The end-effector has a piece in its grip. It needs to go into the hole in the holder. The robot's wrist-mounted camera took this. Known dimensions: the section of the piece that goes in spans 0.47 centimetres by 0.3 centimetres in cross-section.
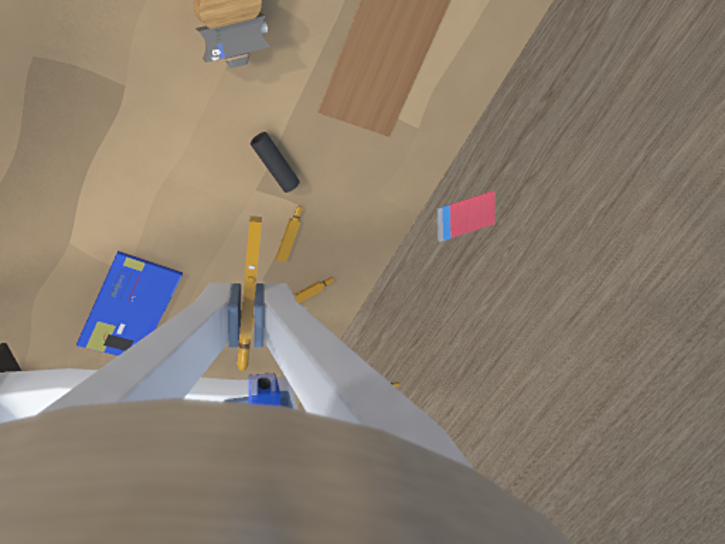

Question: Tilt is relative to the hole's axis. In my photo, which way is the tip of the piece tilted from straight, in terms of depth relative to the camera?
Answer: Toward the camera
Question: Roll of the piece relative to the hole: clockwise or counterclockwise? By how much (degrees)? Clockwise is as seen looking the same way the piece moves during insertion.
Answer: Can't tell exactly from this view: somewhere between 18 deg clockwise and 13 deg counterclockwise. I'd look again from closer, or from another side.
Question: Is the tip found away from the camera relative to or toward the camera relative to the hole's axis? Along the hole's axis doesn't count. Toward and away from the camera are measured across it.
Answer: Away
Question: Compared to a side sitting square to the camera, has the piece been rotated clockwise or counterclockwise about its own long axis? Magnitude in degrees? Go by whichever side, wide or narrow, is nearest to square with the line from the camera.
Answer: Can't tell exactly from this view: somewhere between 10 deg clockwise and 21 deg counterclockwise. A closer look or another angle would help.
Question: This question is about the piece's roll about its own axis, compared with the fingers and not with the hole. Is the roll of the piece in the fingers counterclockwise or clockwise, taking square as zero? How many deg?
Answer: Can't tell exactly from this view: probably between 7 deg clockwise and 24 deg counterclockwise. A closer look or another angle would help.
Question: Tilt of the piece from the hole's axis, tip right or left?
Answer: Left
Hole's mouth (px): (264, 383)
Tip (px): (242, 368)
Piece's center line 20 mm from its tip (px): (248, 299)
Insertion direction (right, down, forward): [-0.01, 0.89, 0.46]
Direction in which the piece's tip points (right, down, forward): [-0.10, 0.95, 0.31]
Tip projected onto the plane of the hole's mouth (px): (242, 369)
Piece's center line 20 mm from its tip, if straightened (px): (241, 304)
